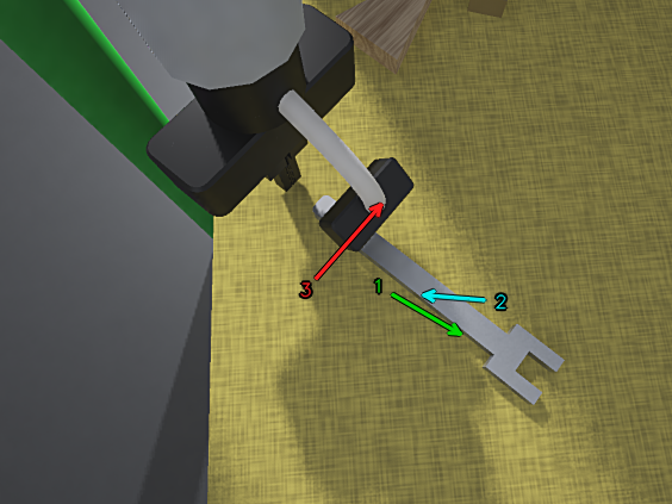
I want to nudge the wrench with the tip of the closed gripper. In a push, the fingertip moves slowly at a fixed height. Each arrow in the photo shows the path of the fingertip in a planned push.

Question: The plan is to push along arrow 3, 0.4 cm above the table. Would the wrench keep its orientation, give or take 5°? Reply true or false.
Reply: false
